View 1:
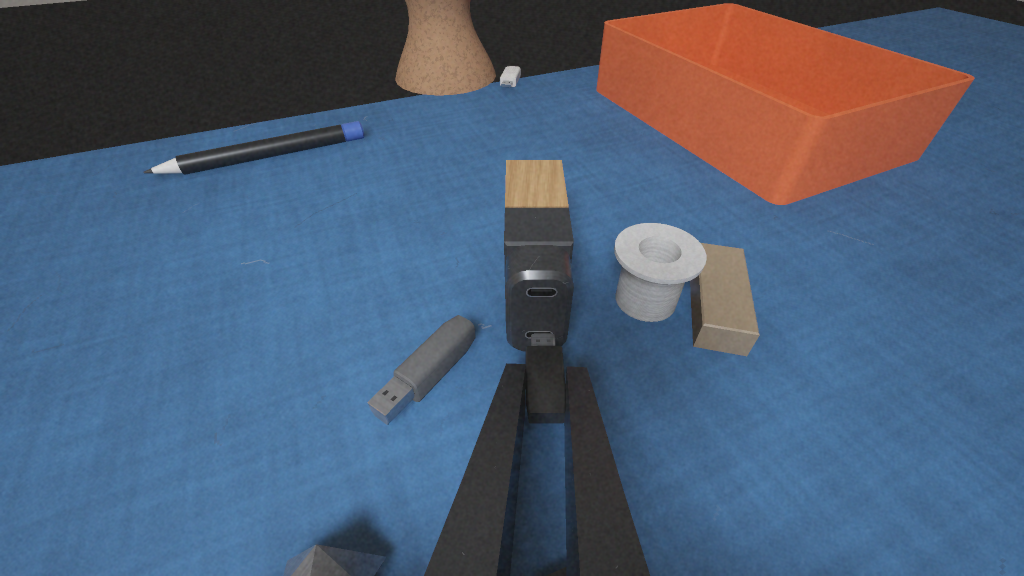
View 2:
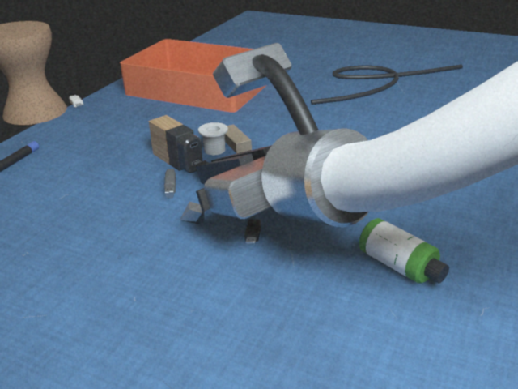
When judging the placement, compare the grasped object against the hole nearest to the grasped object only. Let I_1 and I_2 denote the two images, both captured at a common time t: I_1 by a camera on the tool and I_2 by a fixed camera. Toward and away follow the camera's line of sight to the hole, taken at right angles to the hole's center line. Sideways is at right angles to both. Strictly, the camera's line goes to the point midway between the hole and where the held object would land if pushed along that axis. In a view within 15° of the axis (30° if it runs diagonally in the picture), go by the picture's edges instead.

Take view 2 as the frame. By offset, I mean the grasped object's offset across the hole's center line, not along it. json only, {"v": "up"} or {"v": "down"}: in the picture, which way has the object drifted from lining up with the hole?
{"v": "up"}
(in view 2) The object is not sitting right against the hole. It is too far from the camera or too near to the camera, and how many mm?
Too far from the camera, by 1 mm.
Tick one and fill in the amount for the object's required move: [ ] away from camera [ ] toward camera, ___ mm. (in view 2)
Toward camera, 1 mm
